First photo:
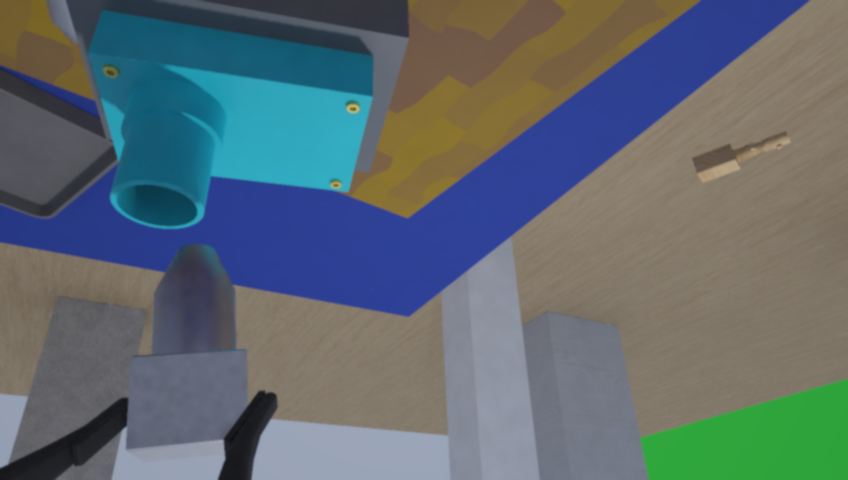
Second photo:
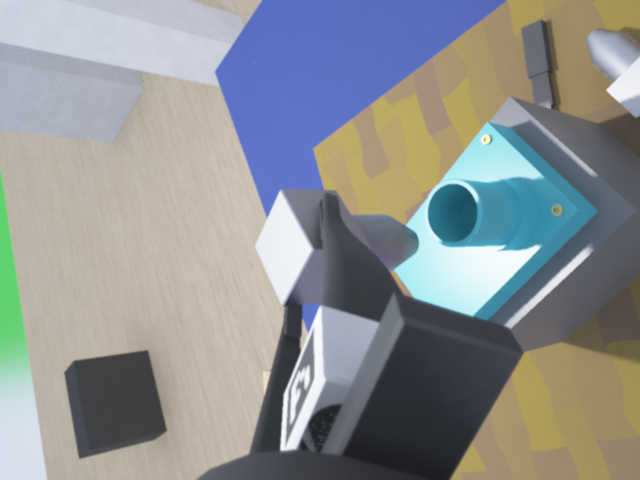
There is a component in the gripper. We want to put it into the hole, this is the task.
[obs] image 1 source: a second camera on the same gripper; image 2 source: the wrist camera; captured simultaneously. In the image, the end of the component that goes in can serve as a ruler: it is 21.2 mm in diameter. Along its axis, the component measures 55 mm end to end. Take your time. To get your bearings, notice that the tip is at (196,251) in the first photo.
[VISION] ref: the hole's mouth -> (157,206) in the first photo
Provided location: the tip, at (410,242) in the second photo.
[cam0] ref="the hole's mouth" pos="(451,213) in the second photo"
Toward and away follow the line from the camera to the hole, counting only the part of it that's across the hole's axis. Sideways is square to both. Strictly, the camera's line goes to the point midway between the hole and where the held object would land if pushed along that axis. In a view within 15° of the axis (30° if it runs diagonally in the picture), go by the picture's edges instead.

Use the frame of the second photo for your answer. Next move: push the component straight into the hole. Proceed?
No. Tilt the component's back end 9° toward the viewer, pivoting on its tip. Shift the component 1.1 cm toward the top of the picture and 0.8 cm toward the viewer. Then guide it straight in.
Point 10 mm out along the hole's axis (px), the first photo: (151,235)
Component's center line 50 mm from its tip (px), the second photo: (293,247)
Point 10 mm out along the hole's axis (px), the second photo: (435,212)
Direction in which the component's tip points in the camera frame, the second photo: [0.84, -0.02, 0.54]
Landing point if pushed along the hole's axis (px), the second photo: (434,242)
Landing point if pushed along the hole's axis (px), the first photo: (204,207)
